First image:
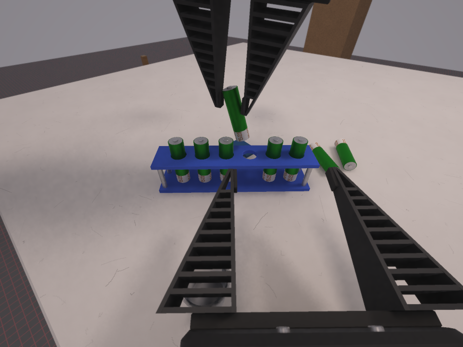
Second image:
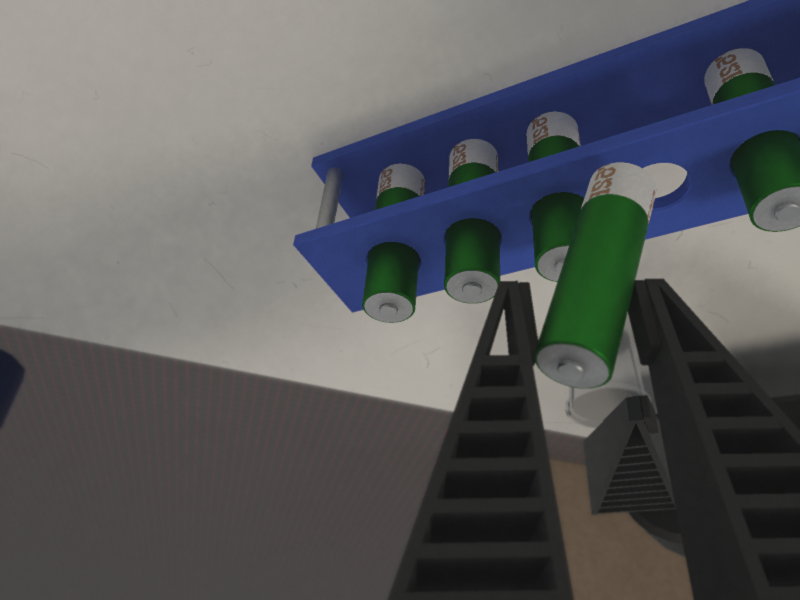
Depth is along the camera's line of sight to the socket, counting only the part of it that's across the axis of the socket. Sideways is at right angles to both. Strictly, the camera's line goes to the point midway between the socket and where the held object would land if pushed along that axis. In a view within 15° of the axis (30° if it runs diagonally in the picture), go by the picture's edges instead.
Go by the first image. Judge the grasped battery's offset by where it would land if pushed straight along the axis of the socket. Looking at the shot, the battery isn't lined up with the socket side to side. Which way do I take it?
Right

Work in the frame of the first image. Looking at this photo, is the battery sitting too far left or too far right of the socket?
It's sitting too far left.

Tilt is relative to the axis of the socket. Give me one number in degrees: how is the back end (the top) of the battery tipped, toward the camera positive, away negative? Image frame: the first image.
-5°

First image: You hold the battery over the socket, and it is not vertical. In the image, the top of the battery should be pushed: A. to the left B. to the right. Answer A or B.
B

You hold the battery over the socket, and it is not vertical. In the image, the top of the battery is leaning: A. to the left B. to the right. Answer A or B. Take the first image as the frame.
A

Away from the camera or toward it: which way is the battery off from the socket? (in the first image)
away

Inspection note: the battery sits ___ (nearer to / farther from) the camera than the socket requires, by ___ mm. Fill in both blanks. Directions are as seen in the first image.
Farther from, 12.5 mm

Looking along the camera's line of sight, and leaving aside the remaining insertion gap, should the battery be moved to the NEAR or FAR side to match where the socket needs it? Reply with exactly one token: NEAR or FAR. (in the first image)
NEAR
